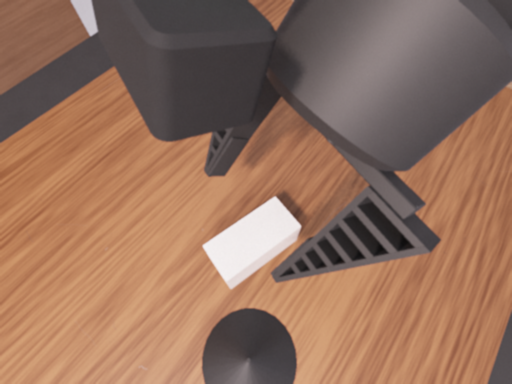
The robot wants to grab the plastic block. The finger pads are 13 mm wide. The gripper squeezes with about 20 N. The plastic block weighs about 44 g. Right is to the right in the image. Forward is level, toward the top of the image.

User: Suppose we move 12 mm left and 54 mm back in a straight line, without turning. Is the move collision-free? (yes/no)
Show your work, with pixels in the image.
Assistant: Path of the gripper's tip: [244, 219] to [216, 325]
Height above the table: 61 mm to 61 mm
Nothing is in the way.
Answer: yes
